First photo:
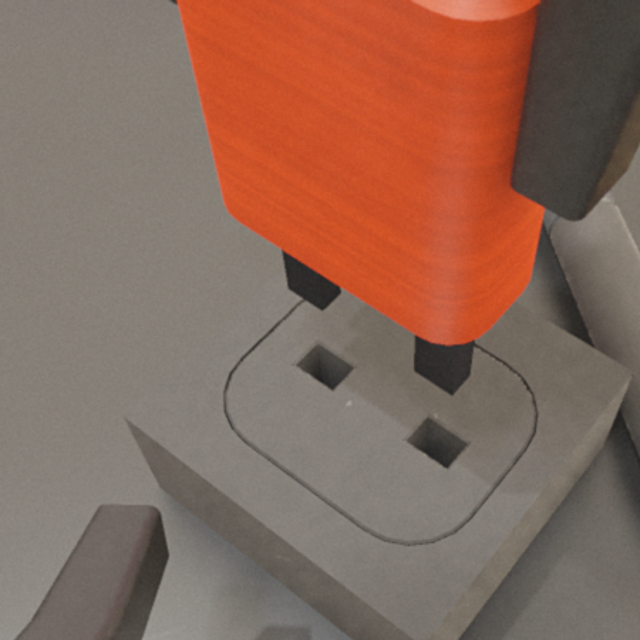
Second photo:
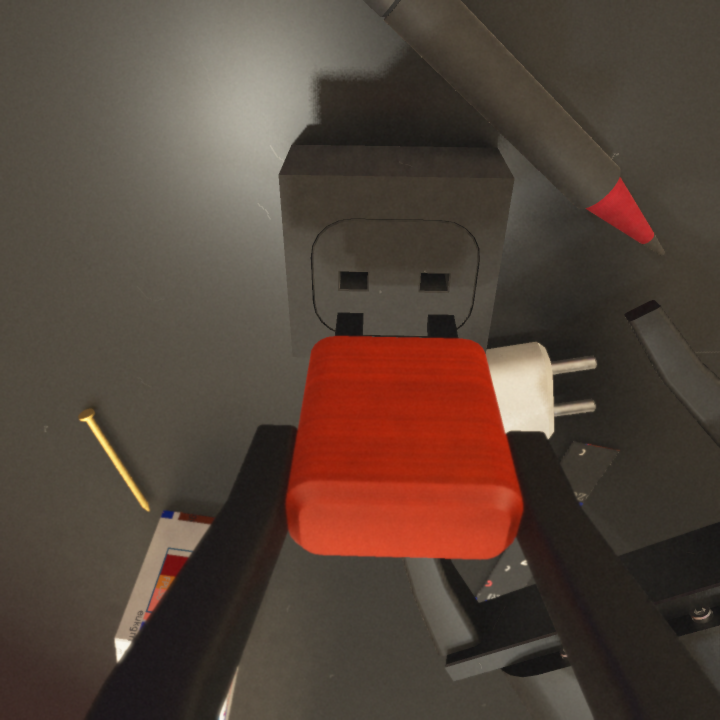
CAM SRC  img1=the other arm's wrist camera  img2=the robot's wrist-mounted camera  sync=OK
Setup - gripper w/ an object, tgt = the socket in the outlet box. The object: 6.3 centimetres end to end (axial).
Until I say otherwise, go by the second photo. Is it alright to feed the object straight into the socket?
Yes. It's lined up and straight, so push it straight in.

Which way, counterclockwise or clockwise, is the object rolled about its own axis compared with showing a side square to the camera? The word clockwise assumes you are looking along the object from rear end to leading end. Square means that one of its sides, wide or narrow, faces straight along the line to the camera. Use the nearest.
clockwise
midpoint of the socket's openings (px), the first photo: [379, 402]
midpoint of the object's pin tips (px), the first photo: [376, 333]
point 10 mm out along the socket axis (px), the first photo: [378, 366]
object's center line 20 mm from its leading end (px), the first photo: [373, 234]
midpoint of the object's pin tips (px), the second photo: [395, 319]
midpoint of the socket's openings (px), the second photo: [393, 282]
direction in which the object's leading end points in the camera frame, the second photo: [0.03, -0.59, 0.81]
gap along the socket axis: 19 mm
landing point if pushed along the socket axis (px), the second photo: [393, 282]
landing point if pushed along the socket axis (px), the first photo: [378, 403]

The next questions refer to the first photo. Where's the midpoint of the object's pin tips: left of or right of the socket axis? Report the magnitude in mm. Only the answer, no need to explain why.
0 mm

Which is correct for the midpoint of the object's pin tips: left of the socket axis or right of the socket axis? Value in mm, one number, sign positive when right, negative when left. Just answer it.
0
